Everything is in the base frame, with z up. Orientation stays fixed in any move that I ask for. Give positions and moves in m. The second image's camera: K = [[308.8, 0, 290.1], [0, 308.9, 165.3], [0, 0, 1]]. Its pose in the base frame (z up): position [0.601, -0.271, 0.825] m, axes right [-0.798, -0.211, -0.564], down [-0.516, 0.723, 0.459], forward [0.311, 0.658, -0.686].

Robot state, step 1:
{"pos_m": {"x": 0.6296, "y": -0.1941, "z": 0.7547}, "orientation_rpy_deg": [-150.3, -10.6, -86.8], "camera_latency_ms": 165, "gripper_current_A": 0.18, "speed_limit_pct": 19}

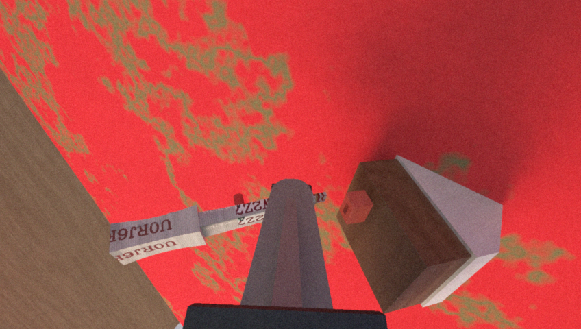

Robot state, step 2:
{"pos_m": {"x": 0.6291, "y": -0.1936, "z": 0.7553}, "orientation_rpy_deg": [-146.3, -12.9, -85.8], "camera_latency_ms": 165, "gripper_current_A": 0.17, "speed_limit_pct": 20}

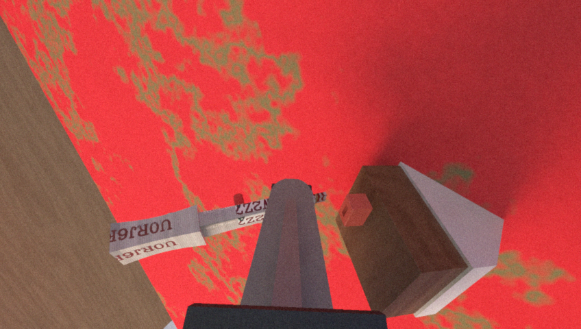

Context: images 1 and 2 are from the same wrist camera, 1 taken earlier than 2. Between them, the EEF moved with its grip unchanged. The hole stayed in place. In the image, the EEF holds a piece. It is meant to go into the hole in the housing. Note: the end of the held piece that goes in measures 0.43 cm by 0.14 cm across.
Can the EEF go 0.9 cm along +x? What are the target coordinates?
{"x": 0.6381, "y": -0.1936, "z": 0.7553}
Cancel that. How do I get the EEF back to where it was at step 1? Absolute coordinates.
{"x": 0.6296, "y": -0.1941, "z": 0.7547}
